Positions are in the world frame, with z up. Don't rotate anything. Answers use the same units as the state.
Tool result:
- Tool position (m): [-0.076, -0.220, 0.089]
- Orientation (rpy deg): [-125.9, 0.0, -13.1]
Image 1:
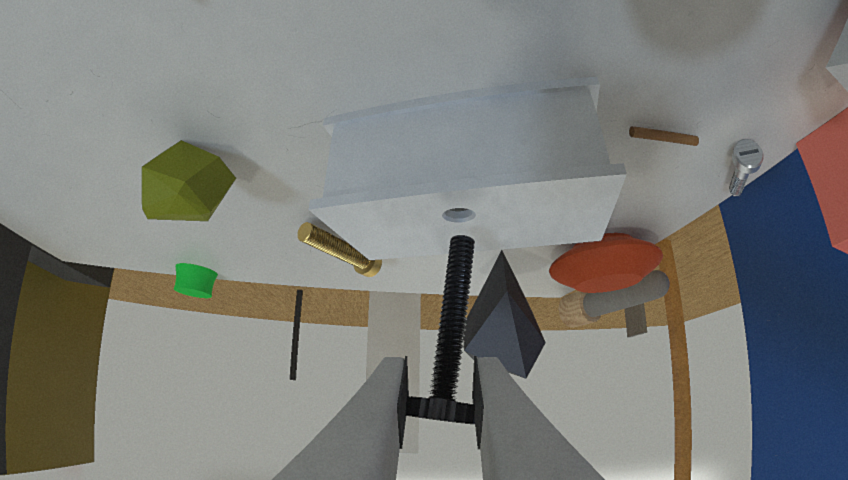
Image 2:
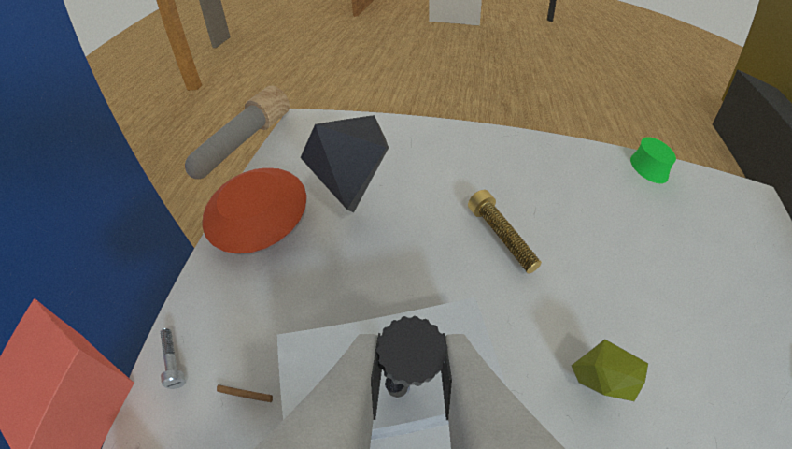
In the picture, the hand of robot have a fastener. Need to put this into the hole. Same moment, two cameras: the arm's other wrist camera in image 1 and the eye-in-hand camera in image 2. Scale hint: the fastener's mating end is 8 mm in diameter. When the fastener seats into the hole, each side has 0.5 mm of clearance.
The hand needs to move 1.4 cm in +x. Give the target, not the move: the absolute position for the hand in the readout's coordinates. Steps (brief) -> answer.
Now at [-0.076, -0.220, 0.089]
Move by [0.014, 0.000, 0.000]
x: -0.076 + 0.014 = -0.062
y: -0.220 + 0.000 = -0.220
z: 0.089 + 0.000 = 0.089
So: [-0.062, -0.220, 0.089]
